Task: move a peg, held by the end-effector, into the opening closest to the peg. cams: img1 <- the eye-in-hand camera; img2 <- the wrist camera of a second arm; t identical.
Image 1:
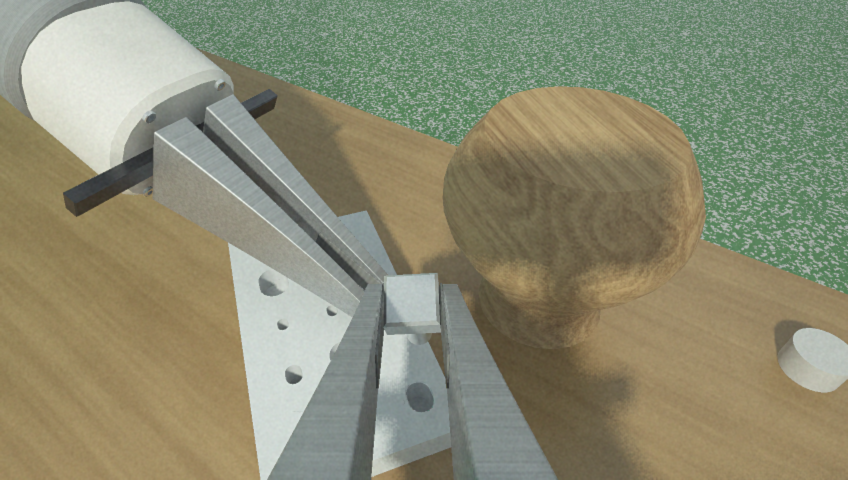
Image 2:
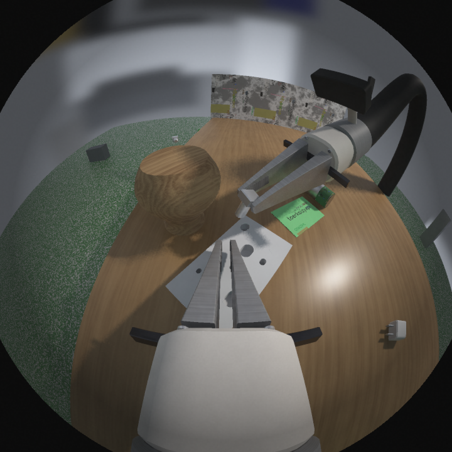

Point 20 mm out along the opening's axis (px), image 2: (247,215)
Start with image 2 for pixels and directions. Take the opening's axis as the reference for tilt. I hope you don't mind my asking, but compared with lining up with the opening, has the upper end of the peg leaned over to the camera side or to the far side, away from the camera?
Far side
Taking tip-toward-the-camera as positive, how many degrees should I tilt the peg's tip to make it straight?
-8 degrees
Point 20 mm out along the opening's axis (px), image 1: (420,366)
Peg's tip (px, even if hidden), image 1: (419,328)
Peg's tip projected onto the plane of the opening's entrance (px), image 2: (236,230)
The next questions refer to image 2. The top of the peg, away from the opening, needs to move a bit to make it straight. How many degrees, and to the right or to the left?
17° to the left
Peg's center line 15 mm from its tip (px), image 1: (415,313)
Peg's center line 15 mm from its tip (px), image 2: (245,204)
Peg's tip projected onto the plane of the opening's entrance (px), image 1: (418,369)
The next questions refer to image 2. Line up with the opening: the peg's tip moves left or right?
Right
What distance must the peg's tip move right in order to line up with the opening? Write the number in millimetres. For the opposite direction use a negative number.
8.3
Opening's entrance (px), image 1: (419,396)
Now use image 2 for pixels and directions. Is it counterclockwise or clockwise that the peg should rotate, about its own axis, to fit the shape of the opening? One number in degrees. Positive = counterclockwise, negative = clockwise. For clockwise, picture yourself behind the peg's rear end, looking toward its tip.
20
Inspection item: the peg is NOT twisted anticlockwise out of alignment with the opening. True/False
True
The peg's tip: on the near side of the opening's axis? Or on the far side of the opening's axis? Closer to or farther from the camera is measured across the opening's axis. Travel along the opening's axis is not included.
Near side
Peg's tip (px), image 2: (239,215)
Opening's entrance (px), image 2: (244,226)
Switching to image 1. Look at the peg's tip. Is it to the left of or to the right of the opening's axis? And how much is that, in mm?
0.6 mm left
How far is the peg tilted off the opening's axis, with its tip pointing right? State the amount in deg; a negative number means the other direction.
5
